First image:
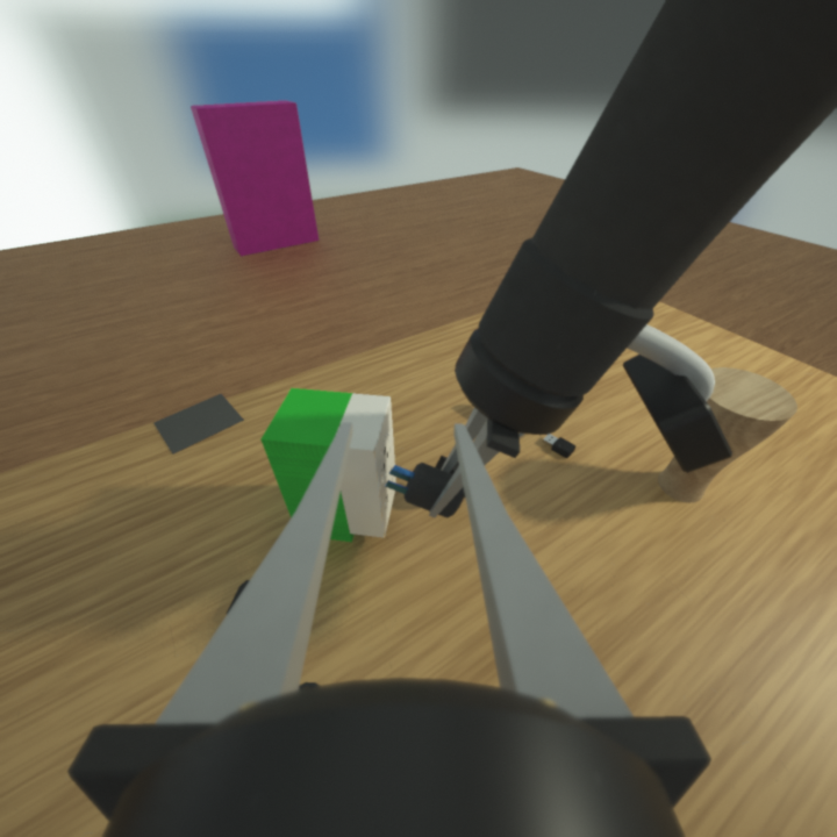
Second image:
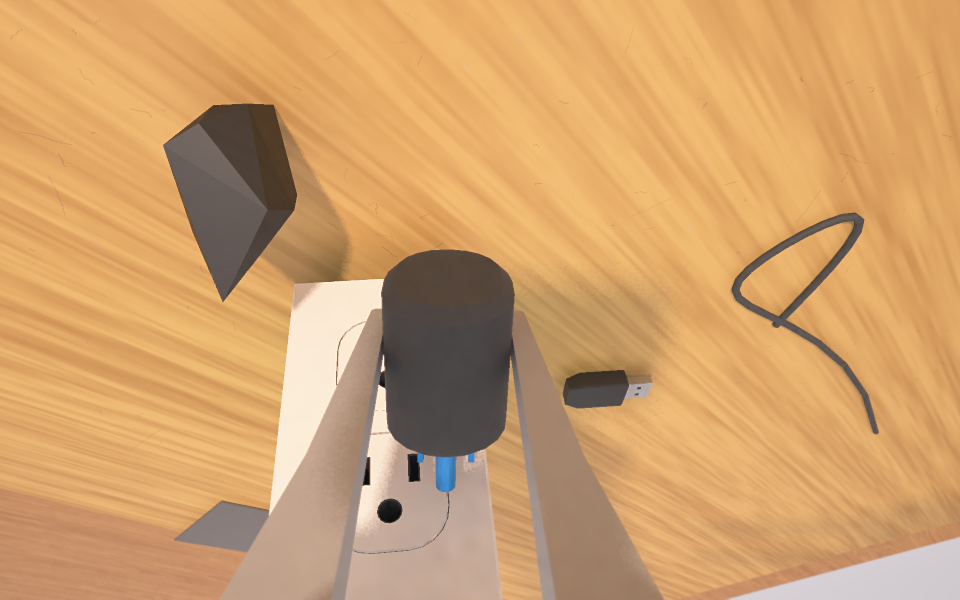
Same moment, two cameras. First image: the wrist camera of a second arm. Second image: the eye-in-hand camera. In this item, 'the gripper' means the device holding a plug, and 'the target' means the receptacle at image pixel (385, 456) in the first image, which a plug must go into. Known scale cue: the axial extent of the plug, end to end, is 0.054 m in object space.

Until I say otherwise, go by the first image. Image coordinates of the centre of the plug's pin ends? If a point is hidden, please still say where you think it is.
[390, 472]
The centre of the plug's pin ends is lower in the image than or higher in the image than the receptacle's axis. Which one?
Lower
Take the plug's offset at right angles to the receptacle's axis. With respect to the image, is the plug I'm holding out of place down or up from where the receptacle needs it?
down
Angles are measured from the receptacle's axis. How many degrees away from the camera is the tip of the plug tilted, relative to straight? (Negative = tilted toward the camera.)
-15°
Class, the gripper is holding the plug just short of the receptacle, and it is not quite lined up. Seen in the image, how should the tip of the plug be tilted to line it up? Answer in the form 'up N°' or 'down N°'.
down 16°
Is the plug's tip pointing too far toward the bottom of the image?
No
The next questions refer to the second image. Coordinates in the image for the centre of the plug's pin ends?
[445, 469]
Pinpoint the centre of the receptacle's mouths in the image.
[389, 488]
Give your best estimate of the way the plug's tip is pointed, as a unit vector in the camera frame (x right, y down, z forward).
[-0.03, 0.88, 0.48]
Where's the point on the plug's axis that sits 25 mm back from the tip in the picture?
[446, 387]
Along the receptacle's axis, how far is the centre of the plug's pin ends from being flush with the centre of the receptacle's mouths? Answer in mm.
7 mm
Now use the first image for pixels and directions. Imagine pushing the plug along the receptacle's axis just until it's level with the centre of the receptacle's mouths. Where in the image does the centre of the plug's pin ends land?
[381, 471]
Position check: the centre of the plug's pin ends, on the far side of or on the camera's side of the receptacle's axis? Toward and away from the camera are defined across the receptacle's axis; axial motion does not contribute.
Camera's side
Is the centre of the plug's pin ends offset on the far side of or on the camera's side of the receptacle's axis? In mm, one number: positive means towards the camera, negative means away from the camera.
9
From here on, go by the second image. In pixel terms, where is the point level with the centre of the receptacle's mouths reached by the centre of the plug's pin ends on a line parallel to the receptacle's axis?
[446, 480]
